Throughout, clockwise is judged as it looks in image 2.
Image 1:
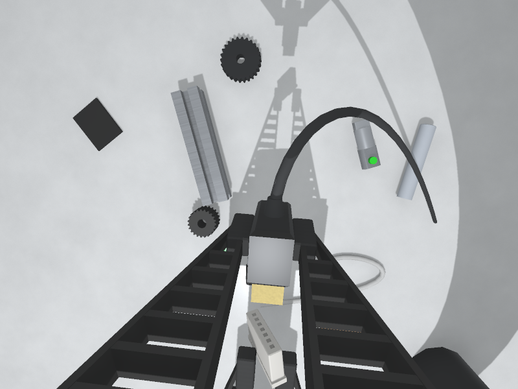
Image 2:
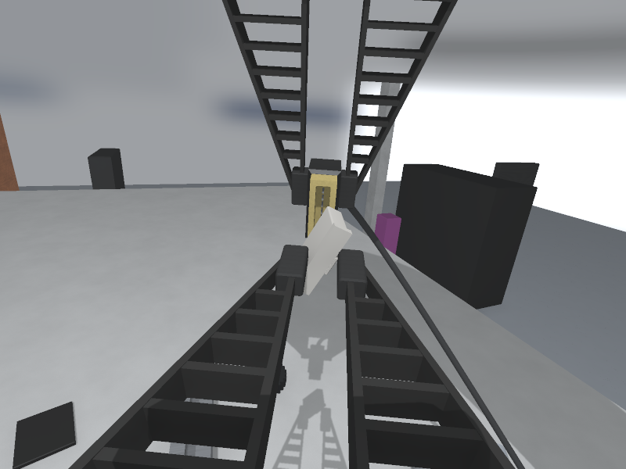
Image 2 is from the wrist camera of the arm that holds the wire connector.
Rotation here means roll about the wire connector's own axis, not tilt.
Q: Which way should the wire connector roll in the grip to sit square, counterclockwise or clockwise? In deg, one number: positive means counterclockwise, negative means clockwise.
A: 27.0

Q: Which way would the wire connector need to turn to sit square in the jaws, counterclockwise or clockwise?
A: Counterclockwise
